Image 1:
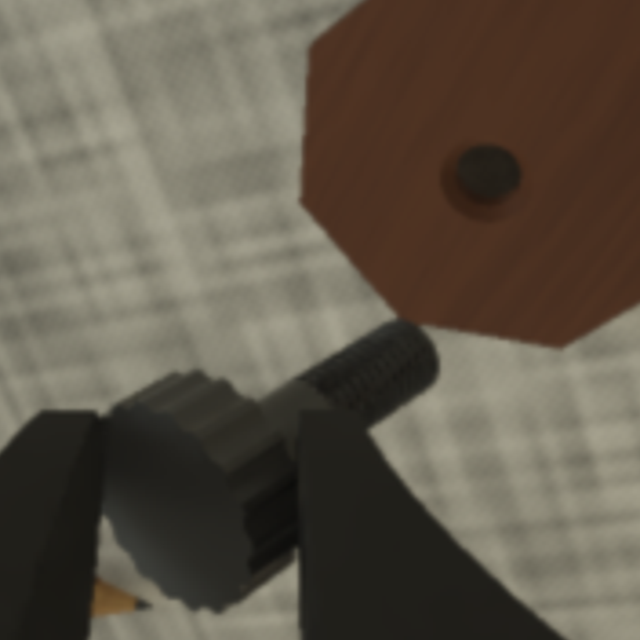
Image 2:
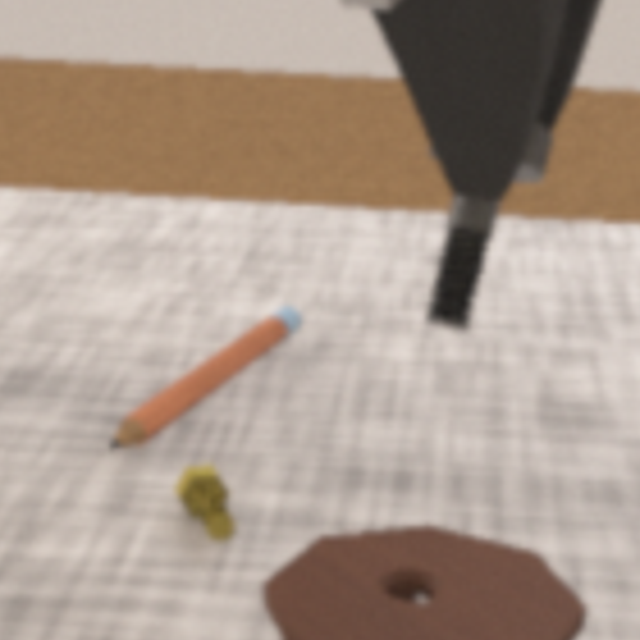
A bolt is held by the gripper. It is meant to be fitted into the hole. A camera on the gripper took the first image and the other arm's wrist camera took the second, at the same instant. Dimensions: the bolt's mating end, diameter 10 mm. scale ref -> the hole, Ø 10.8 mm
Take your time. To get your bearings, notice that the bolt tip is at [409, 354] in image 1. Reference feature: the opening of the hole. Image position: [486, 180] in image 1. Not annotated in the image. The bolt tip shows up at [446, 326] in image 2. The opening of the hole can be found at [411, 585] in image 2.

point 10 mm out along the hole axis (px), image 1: [477, 206]
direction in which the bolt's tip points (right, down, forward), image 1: [0.67, -0.34, 0.66]
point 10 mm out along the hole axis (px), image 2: [413, 544]
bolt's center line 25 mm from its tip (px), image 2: [476, 204]
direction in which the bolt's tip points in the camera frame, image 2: [-0.24, 0.97, 0.07]
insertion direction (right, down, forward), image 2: [-0.03, 0.88, 0.48]
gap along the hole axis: 59.4 mm
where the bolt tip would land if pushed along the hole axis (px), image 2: [426, 584]
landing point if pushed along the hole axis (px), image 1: [476, 161]
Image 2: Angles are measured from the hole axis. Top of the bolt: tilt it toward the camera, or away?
Toward
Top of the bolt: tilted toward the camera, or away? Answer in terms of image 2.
Away
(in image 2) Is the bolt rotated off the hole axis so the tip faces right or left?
left
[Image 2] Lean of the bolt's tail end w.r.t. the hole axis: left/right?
right
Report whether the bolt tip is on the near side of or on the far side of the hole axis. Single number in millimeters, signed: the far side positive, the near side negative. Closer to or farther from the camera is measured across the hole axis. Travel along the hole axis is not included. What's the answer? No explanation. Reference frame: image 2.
0.6
